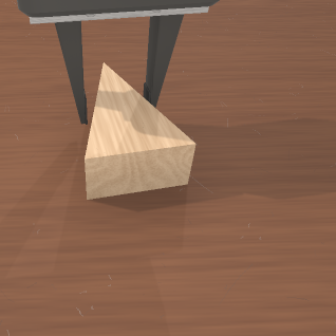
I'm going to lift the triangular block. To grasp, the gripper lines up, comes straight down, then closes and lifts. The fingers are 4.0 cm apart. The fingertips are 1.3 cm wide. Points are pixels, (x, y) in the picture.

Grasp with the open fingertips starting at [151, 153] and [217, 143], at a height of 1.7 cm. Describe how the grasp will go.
A finger hits the triangular block on the way in.
